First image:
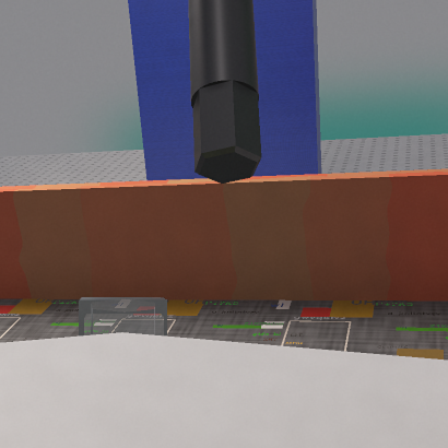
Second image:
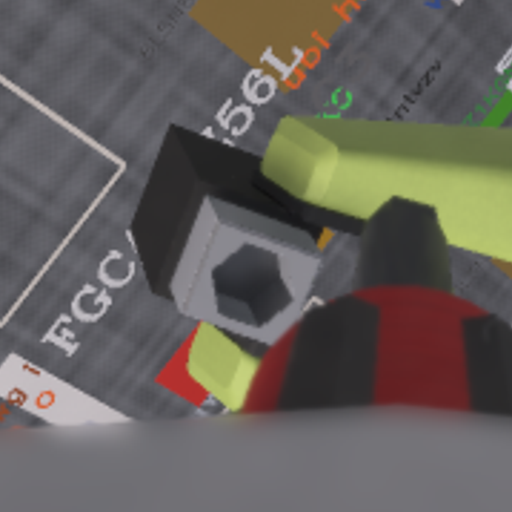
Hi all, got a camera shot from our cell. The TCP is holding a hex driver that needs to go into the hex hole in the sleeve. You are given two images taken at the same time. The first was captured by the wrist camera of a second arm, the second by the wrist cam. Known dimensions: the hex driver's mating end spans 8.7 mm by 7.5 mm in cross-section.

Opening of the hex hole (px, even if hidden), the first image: (123, 305)
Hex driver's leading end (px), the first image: (227, 168)
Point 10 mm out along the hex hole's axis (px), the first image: (123, 231)
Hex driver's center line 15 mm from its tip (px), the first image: (223, 69)
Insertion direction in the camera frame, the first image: [-0.01, 0.98, -0.18]
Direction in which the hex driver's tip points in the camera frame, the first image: [-0.01, 0.93, -0.38]
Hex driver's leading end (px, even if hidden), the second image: (403, 236)
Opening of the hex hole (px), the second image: (253, 285)
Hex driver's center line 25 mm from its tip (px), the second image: (402, 281)
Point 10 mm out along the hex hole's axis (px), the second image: (265, 311)
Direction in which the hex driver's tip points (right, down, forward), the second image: [-0.01, -0.23, 0.97]
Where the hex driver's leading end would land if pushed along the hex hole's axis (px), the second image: (375, 201)
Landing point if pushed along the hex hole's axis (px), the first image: (229, 292)
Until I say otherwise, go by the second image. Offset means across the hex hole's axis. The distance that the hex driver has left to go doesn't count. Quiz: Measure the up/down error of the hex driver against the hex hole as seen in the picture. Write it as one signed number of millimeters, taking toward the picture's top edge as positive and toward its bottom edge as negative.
+8.4 mm
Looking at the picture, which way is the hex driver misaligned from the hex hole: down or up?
Up
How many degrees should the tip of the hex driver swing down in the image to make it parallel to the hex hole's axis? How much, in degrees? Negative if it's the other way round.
-5
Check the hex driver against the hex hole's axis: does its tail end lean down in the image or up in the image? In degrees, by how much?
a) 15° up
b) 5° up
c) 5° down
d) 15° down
b
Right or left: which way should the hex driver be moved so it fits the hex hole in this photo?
left
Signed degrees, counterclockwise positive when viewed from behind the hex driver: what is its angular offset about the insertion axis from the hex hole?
+7
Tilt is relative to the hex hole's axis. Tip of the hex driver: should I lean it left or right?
Left.
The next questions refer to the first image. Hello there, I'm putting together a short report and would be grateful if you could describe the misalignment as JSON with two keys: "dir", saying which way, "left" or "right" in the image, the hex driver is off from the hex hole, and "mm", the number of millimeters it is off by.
{"dir": "right", "mm": 13.3}
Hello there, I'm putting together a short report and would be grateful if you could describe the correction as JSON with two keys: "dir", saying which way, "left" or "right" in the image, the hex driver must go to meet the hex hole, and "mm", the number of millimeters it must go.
{"dir": "left", "mm": 13.3}
